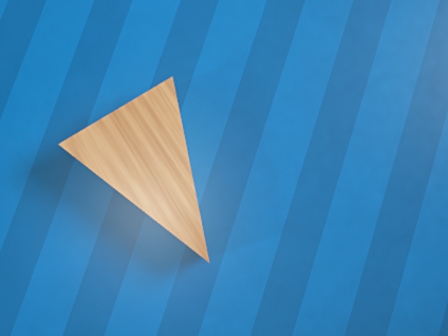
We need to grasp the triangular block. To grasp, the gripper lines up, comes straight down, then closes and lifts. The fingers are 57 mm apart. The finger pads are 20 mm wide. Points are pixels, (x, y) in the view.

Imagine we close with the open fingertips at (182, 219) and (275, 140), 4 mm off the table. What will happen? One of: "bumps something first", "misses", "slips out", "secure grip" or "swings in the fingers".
bumps something first
